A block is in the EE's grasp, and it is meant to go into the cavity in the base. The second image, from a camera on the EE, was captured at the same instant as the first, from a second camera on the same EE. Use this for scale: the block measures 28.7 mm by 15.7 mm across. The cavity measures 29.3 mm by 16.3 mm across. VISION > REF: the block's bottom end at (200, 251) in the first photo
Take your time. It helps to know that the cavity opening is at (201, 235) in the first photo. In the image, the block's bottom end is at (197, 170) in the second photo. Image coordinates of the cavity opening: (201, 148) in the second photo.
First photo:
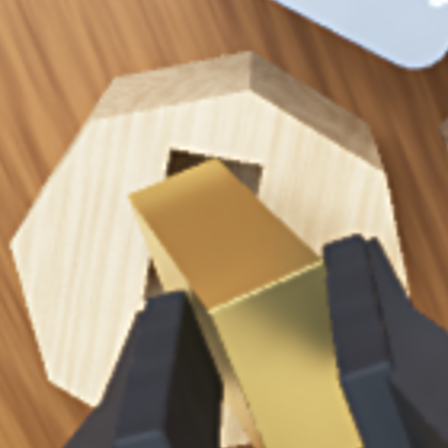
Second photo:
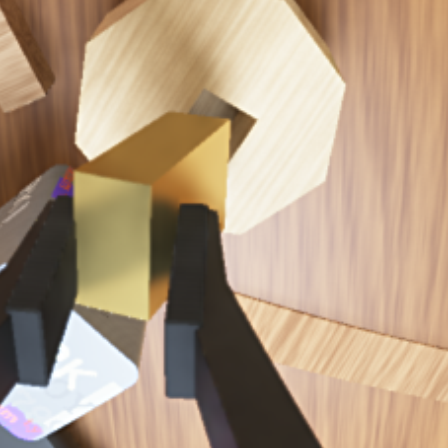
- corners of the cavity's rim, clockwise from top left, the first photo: (169, 147), (264, 165), (233, 318), (141, 301)
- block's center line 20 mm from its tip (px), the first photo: (235, 295)
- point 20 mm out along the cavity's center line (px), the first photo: (196, 277)
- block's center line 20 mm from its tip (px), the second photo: (167, 197)
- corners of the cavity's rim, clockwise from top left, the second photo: (203, 88), (258, 119), (199, 205), (146, 176)
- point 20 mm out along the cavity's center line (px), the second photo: (198, 181)
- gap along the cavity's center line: 11.5 mm
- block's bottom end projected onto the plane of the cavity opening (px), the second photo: (199, 152)
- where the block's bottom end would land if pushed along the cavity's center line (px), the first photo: (203, 228)
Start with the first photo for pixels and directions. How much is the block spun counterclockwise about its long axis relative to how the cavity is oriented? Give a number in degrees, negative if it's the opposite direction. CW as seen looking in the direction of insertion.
30
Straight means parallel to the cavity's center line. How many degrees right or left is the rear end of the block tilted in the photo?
17° right.
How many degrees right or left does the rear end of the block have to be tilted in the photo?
17° left.
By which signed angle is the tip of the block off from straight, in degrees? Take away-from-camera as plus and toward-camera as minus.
+3°
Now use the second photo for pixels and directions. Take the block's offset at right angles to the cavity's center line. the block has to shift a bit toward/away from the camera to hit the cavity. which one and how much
toward, 1.1 mm
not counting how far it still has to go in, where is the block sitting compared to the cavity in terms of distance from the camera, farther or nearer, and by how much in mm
farther, 1.1 mm
